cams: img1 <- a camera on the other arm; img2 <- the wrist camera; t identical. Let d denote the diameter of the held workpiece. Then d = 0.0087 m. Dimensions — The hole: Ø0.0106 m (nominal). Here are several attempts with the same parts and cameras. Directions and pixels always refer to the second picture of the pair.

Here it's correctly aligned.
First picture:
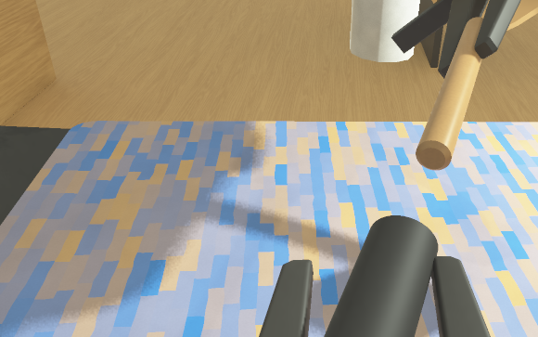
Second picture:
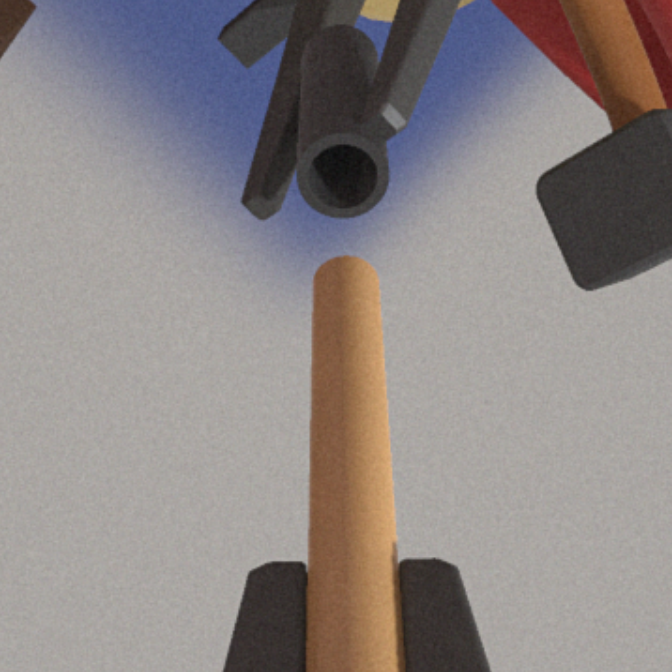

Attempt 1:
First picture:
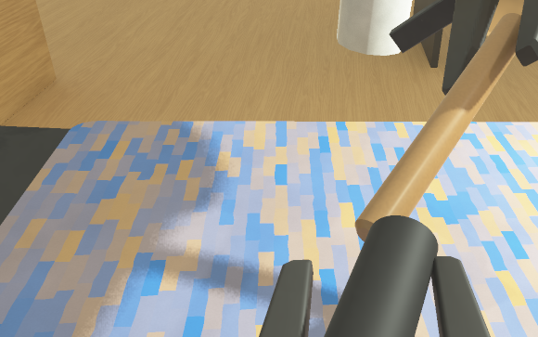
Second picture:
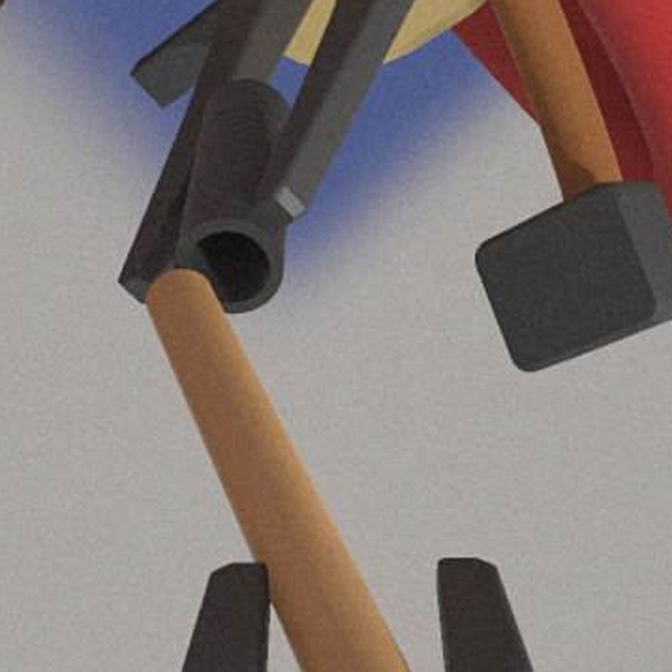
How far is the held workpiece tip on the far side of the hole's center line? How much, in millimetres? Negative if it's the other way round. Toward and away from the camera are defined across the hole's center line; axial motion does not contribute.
5
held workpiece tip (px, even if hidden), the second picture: (176, 294)

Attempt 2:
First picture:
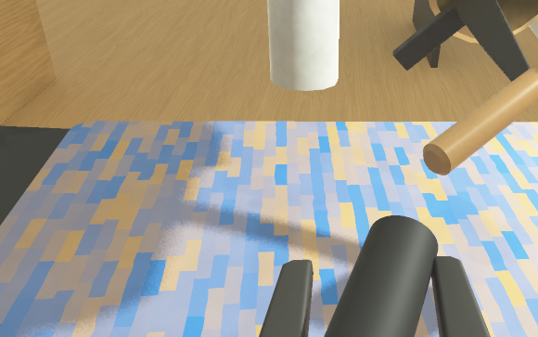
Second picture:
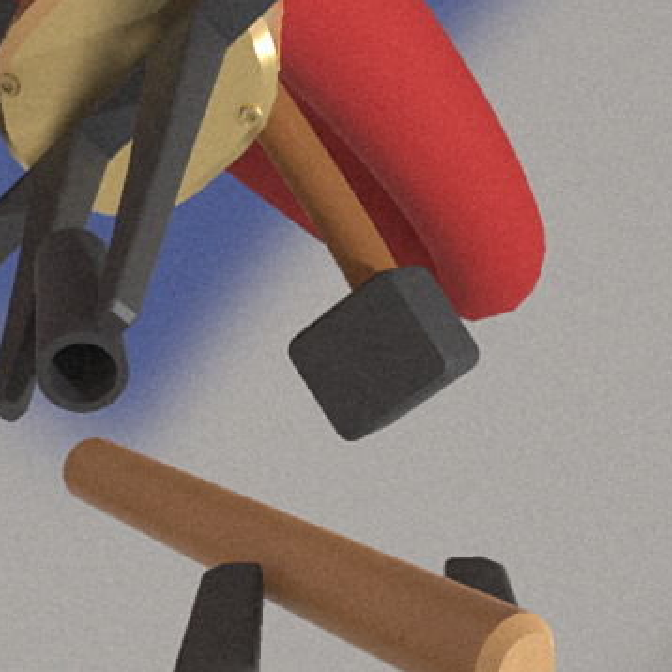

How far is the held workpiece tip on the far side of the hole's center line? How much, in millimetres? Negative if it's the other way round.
-1
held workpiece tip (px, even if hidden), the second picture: (90, 468)
